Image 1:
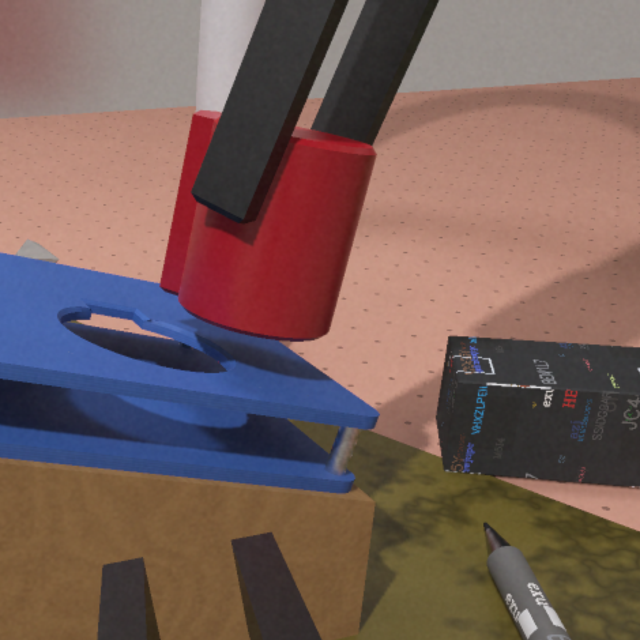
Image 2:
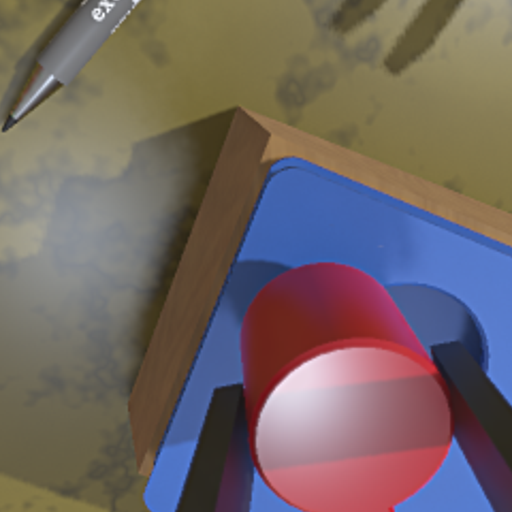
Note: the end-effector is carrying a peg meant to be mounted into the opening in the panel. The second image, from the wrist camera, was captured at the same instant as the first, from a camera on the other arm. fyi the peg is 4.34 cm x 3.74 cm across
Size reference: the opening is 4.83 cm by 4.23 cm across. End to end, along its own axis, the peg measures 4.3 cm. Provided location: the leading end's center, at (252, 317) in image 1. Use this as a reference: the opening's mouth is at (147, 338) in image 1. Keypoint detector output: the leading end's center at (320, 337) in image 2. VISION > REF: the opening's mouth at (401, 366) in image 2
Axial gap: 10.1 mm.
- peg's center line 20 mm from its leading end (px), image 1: (271, 235)
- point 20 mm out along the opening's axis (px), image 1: (170, 256)
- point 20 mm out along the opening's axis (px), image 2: (415, 402)
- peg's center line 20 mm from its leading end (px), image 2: (333, 376)
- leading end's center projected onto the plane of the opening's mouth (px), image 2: (317, 322)
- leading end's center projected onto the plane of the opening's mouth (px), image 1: (239, 356)
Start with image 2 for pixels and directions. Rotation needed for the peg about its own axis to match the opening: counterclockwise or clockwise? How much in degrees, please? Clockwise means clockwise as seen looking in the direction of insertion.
clockwise, 34 degrees
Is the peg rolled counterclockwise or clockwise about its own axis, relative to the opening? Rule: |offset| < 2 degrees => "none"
counterclockwise
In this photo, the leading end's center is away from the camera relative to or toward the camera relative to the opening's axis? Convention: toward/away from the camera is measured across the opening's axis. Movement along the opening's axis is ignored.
toward
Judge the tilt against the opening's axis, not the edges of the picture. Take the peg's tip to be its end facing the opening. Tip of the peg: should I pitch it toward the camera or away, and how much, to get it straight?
Away, 3°
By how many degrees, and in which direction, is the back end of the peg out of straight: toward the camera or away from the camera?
3°, away from the camera
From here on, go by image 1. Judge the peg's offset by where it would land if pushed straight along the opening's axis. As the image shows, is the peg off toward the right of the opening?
Yes
